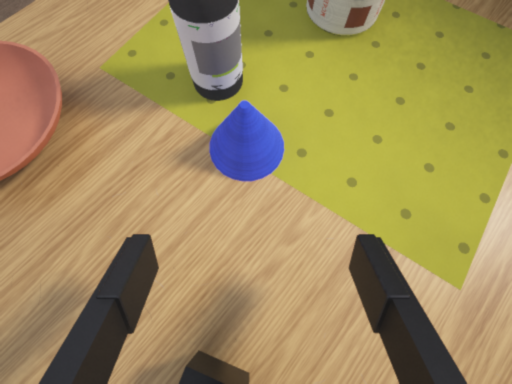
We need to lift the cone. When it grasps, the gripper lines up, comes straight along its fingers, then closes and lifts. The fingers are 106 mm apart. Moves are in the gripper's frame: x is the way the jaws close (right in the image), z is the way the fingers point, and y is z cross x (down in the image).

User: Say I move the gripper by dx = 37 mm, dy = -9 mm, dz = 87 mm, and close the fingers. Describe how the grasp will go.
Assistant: A finger hits the cone on the way in.

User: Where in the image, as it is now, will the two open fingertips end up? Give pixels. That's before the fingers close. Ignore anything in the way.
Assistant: [234, 165] and [367, 166]
